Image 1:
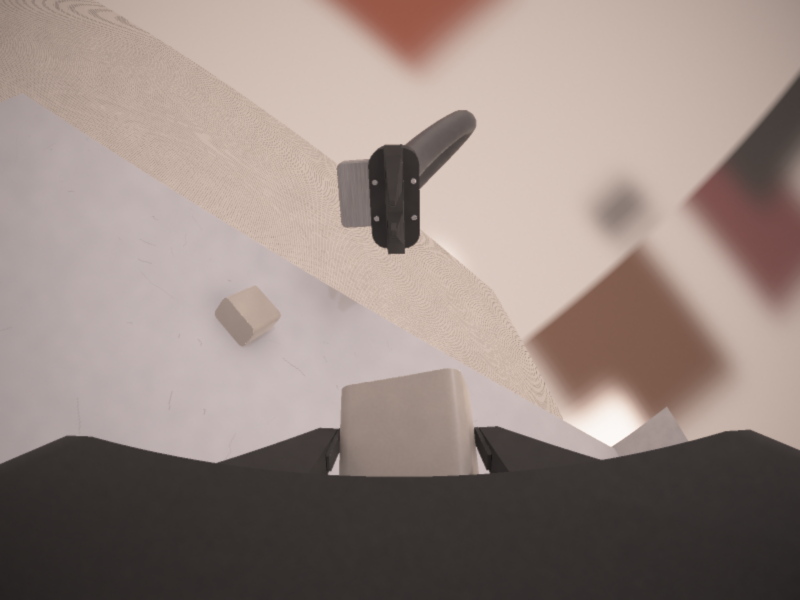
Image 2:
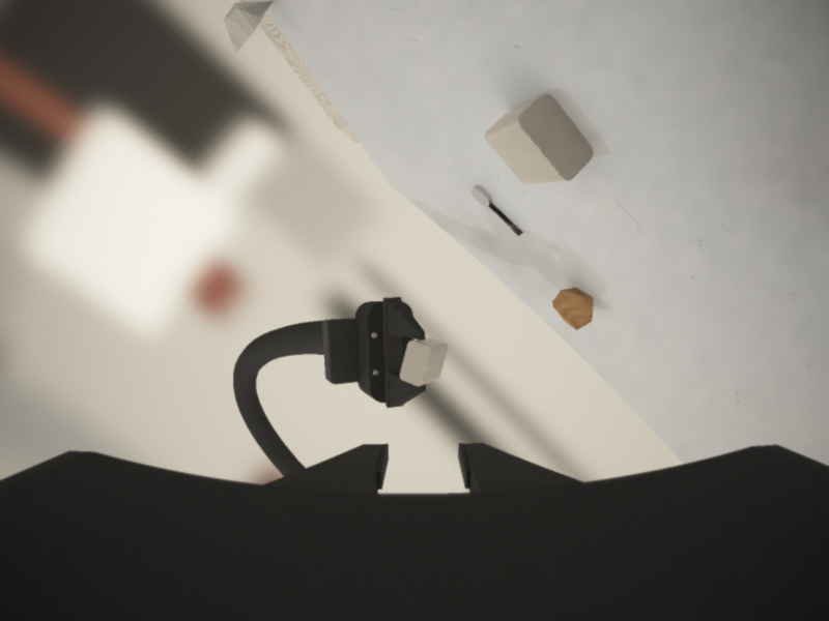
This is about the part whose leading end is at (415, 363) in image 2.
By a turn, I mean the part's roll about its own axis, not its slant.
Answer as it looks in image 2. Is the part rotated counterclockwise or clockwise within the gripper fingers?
clockwise

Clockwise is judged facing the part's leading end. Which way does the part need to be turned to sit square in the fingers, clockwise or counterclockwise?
counterclockwise

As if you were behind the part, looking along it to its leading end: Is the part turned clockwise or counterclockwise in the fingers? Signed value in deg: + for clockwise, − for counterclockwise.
-16

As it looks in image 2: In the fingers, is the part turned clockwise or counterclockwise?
clockwise
